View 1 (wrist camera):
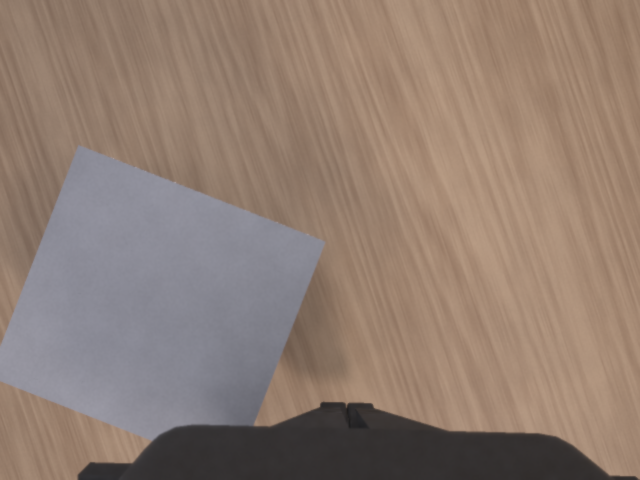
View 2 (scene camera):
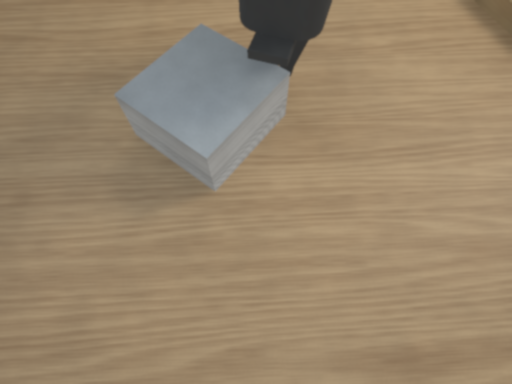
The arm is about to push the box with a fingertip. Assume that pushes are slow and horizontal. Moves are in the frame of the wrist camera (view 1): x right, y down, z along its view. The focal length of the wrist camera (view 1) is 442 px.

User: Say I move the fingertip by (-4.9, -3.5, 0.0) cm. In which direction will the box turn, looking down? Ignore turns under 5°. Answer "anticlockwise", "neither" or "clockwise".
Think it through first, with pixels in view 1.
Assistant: The push goes from (346, 412) to (206, 310).
In view 1, it goes mostly left.
The center of mass is at (179, 299). Projected to the push's height, it's at (186, 296).
The push's line passes through the center of mass.
Pushing left, through the center of mass, slides it with almost no turn.
Answer: neither
